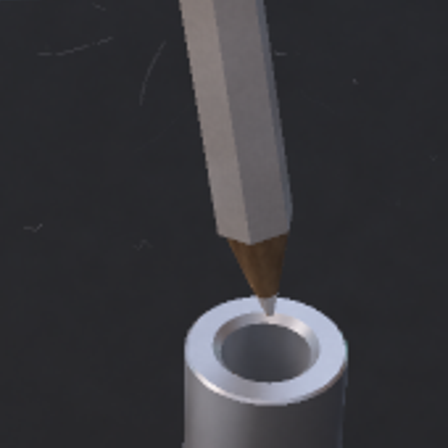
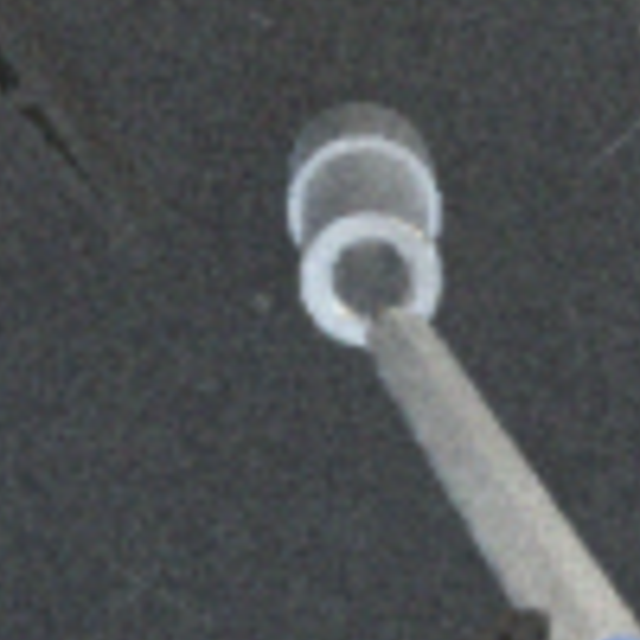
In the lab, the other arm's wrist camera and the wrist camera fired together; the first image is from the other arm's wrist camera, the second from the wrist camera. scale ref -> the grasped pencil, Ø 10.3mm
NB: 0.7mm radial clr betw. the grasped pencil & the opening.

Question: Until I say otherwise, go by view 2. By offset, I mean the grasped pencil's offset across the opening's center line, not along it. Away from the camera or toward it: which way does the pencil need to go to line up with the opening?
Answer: toward

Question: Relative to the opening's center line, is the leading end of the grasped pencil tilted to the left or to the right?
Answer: left

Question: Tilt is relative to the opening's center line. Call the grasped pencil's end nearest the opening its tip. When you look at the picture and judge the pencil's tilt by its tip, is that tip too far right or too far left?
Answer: The tip is too far left.

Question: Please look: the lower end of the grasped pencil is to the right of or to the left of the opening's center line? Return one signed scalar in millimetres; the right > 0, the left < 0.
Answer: 0.8

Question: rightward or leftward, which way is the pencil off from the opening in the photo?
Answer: rightward

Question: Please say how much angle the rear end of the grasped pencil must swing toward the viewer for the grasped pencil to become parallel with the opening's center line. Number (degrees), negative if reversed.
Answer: 0
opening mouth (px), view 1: (266, 346)
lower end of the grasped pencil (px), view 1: (269, 314)
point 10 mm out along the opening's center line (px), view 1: (268, 284)
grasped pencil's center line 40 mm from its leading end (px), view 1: (228, 40)
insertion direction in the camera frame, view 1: [-0.01, 0.86, 0.50]
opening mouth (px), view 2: (370, 281)
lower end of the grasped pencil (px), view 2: (378, 308)
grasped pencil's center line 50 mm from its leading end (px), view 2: (455, 430)
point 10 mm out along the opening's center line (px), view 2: (372, 303)
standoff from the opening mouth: 2.4 mm
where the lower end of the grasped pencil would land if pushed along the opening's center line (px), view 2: (377, 303)
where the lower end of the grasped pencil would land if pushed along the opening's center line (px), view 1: (269, 328)

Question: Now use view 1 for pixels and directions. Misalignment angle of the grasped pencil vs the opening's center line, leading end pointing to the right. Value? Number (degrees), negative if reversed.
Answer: 9

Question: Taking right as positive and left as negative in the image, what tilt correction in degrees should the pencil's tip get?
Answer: -9°
